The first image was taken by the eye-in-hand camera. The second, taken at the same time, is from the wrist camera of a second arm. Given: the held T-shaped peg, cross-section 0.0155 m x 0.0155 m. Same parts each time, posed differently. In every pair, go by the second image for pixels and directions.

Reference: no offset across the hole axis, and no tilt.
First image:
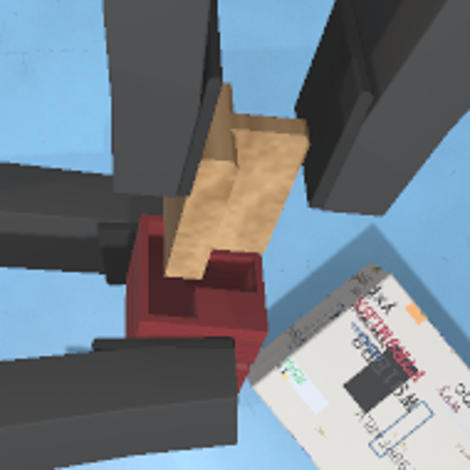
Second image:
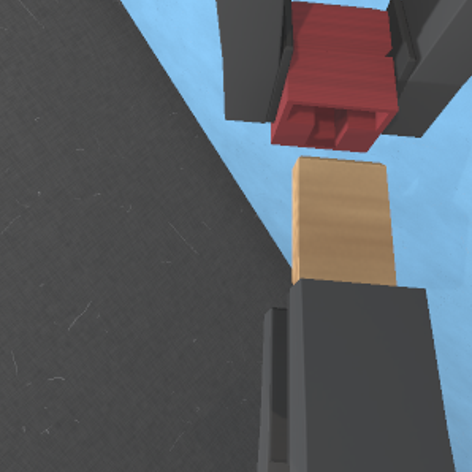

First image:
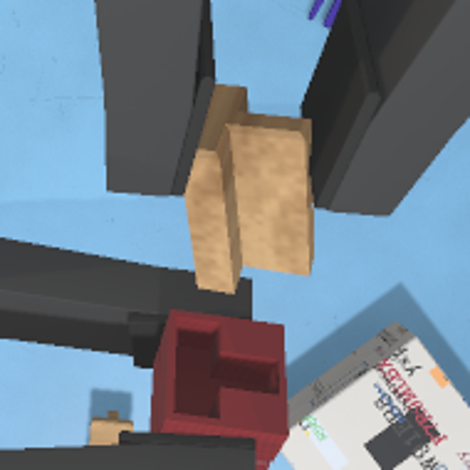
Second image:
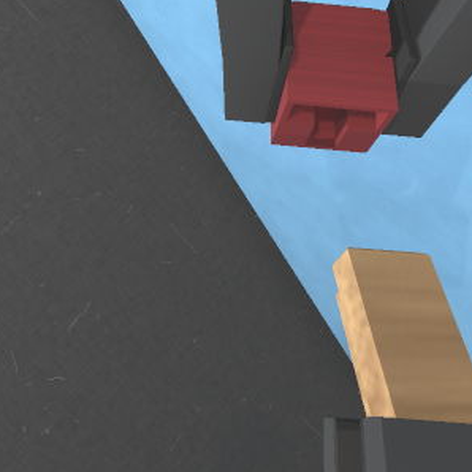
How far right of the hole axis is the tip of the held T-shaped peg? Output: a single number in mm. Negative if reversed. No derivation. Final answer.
5.1

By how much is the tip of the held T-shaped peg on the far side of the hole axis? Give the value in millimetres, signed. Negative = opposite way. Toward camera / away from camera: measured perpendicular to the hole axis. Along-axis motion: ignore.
1.3
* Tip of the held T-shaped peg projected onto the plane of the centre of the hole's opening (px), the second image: [356, 131]
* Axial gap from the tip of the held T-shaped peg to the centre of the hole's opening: 26.0 mm

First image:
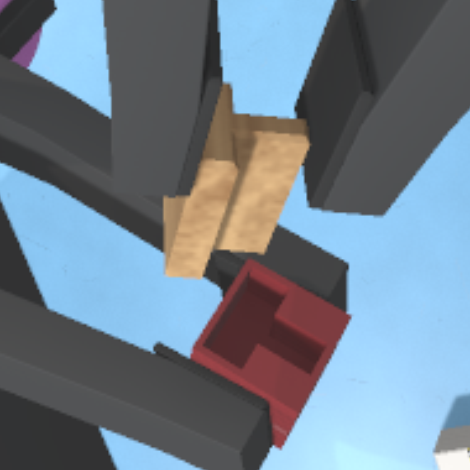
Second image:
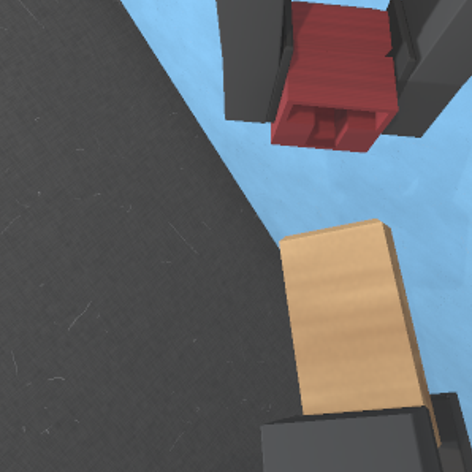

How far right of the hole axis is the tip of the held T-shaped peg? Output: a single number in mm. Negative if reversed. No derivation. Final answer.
1.5

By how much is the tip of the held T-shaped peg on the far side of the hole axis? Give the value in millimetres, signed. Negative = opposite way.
-12.8
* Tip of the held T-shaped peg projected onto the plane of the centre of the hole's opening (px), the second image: [336, 97]
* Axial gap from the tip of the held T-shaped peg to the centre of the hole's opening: 23.8 mm

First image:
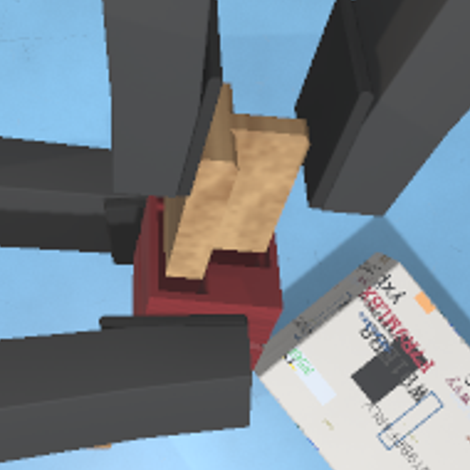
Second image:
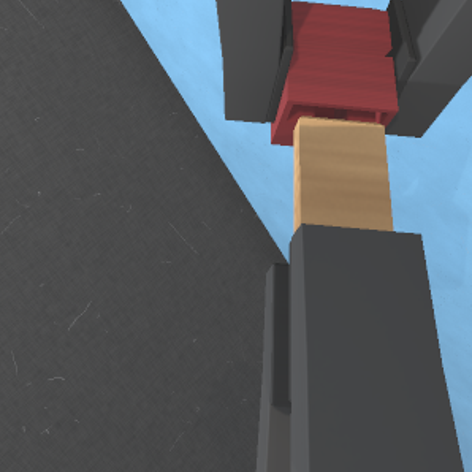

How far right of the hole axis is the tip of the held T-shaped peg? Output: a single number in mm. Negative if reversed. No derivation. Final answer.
0.3

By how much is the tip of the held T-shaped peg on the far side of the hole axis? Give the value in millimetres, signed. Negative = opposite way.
-0.2
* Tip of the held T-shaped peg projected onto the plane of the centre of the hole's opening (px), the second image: [331, 128]
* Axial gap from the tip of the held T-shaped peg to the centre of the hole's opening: 1.5 mm

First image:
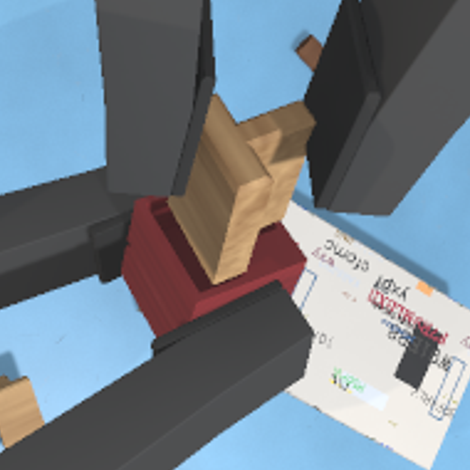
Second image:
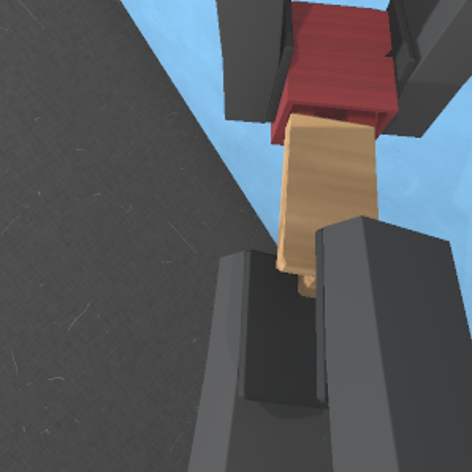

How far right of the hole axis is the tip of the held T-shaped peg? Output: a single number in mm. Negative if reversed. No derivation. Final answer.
-1.5

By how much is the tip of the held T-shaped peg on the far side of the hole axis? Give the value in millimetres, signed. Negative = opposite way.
1.0
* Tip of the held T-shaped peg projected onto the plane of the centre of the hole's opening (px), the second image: [322, 131]
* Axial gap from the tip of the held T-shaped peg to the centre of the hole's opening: 1.5 mm
